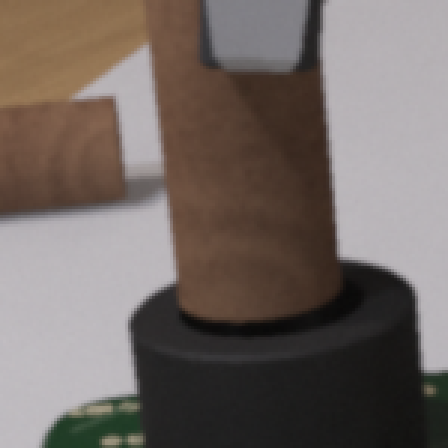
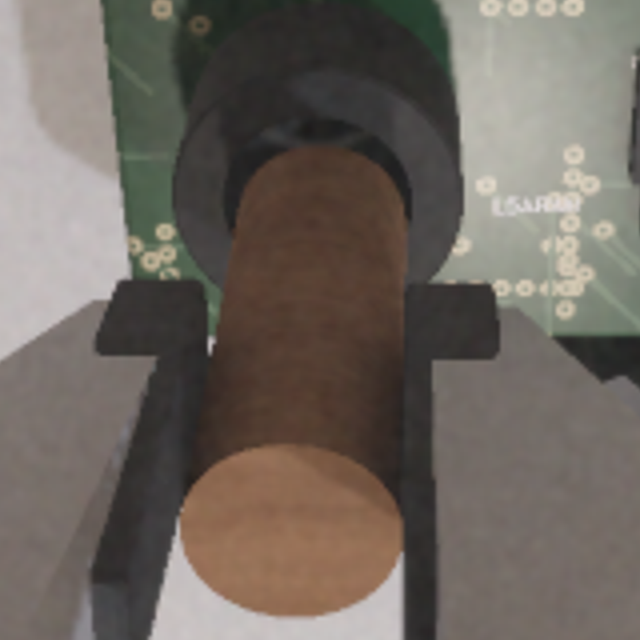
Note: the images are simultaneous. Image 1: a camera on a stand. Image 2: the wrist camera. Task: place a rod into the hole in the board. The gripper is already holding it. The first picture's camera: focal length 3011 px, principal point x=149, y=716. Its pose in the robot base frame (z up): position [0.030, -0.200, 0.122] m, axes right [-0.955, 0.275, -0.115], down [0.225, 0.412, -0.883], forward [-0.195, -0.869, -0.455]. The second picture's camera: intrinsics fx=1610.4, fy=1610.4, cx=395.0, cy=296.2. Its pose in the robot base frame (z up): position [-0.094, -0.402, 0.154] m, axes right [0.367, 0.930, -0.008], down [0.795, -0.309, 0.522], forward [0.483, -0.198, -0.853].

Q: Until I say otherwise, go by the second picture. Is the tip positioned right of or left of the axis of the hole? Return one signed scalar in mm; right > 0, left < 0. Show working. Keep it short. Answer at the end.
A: Tip at x=321, y=220, hole at x=317, y=203
Gap along the axis ≈ 1.4 mm
Pushed straight in, it lands at x=322, y=212
Its miss has a component of 5.9 px right
Scale that way ≈ 11.98 px/mm
Offset = 5.9 / 11.98 = 0.5 mm
Answer: 0.5
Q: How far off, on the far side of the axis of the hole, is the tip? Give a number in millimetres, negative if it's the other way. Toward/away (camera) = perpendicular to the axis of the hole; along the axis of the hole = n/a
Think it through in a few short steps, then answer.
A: The second picture: tip at x=321, y=220, hole at x=317, y=203
The first picture: tip at x=260, y=291, hole at x=271, y=304
Let g be the gap along the axis, d the offset away from the second picture's camera, and s the offset to the right in the second picture
s ≈ 0.5 mm
In the second picture it looks 1.3 mm out along the axis: 0.47 g + 0.88 d = 1.3
In the first picture it looks 1.2 mm out along the axis: 0.94 g + 0.07 d - 0.33 s = 1.2
Solving: g = 1.4 mm, d = 0.7 mm
Answer: 0.7
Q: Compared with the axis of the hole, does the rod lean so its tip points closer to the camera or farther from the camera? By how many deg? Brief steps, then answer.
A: If it were straight, the rod would be seen about 29° from end-on
It's seen about 29° from end-on
Its tail end leans 29 - 29 = 0°
Answer: 0°
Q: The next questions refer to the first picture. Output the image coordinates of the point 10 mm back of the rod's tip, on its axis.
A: x=248, y=176
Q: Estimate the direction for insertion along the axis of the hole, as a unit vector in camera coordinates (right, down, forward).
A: [0.12, 0.88, 0.45]
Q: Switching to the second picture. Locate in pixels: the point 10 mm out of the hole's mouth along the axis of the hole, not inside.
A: x=311, y=264
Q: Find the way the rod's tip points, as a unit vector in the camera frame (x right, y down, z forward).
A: [0.01, -0.52, 0.85]
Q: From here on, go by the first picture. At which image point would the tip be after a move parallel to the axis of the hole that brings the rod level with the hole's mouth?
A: x=262, y=306
